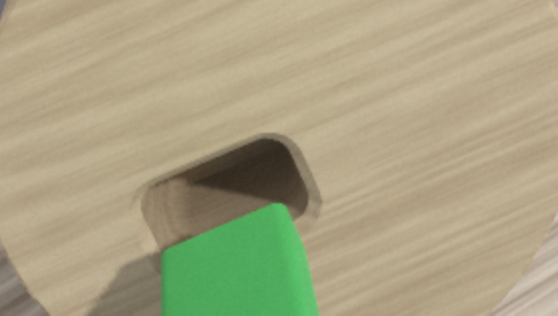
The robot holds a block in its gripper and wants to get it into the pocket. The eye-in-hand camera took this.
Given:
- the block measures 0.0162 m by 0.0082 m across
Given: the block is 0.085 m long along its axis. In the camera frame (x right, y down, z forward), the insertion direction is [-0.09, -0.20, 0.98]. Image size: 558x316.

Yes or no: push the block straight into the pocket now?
Yes. It's lined up and straight, so guide it straight in.
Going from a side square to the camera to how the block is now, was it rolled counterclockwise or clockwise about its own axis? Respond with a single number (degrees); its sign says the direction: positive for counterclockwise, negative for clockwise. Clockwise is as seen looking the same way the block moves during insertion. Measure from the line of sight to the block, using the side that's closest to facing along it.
17.2
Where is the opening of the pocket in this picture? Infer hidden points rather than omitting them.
(226, 208)
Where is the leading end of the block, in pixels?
(232, 251)
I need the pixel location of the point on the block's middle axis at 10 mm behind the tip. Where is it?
(238, 297)
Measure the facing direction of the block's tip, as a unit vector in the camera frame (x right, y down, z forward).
[-0.09, -0.20, 0.98]
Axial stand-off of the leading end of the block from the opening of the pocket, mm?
9 mm
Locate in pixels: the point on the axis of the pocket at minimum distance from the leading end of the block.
(230, 245)
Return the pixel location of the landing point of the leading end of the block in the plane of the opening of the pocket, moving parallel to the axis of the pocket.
(228, 213)
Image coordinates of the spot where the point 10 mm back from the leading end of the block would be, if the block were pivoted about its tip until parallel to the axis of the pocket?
(238, 297)
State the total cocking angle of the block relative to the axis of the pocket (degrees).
0.0 degrees
